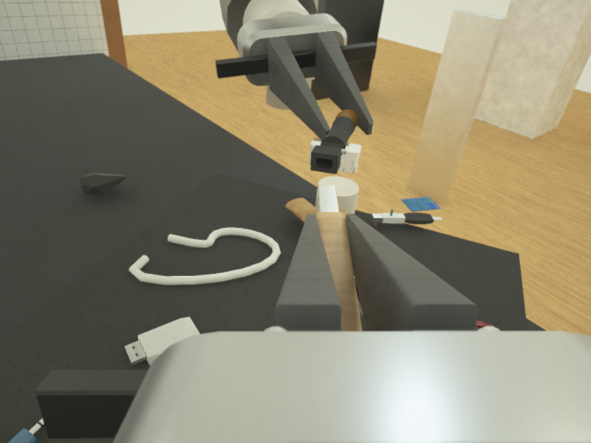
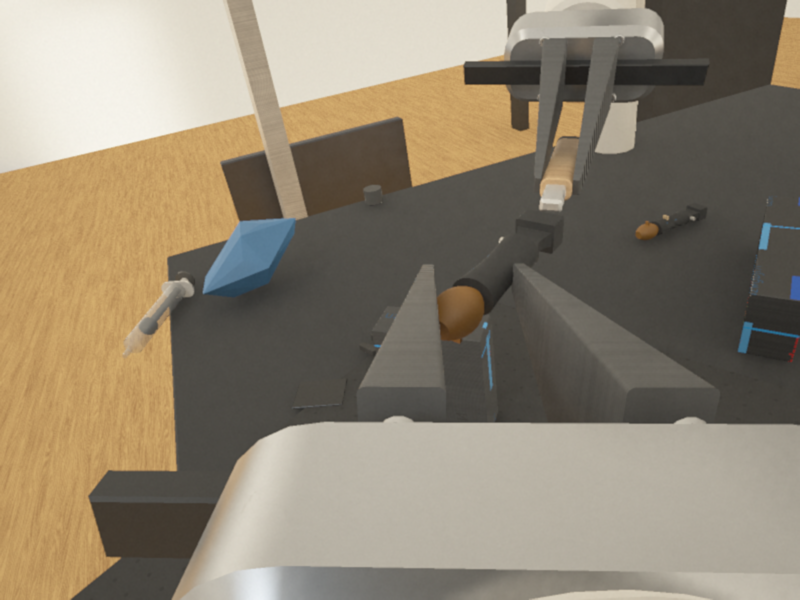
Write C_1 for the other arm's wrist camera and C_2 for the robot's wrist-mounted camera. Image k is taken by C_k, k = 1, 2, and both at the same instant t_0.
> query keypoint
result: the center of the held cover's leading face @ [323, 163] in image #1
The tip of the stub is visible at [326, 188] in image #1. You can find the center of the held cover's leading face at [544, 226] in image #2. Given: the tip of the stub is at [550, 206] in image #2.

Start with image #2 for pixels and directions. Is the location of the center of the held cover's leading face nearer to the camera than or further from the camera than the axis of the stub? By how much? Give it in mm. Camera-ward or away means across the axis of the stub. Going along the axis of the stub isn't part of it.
0 mm
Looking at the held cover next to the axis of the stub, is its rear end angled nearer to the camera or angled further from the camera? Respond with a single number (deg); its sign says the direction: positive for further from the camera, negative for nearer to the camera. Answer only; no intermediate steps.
9
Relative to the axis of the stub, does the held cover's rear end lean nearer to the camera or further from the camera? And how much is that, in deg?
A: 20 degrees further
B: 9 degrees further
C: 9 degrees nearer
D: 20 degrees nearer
B
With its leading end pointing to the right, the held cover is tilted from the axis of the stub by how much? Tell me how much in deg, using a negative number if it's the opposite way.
15
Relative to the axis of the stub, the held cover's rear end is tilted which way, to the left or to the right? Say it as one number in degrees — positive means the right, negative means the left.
-15
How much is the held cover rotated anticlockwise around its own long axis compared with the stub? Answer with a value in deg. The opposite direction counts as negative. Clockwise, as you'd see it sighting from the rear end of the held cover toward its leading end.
0
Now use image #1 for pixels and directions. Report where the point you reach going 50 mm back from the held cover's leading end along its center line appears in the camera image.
[344, 125]
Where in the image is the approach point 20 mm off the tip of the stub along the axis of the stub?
[323, 163]
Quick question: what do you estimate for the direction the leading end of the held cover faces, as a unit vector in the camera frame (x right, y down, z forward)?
[-0.29, 0.54, -0.79]
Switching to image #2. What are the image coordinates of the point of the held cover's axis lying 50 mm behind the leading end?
[469, 300]
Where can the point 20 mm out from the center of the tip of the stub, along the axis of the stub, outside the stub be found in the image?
[544, 226]
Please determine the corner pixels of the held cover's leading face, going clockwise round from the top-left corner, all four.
[526, 208], [564, 215], [562, 243], [525, 235]
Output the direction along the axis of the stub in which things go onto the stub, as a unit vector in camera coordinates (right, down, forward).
[0.32, -0.45, 0.83]
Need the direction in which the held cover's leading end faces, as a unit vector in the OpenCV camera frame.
[0.58, -0.49, 0.66]
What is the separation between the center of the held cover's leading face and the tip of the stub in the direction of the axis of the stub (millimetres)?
20 mm
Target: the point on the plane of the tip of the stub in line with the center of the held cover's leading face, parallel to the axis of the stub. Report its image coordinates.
[550, 206]
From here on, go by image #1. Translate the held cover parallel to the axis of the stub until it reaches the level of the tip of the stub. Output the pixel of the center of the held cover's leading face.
[326, 188]
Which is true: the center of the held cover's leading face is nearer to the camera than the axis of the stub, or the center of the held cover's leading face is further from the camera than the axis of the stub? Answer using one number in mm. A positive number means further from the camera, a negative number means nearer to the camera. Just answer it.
0
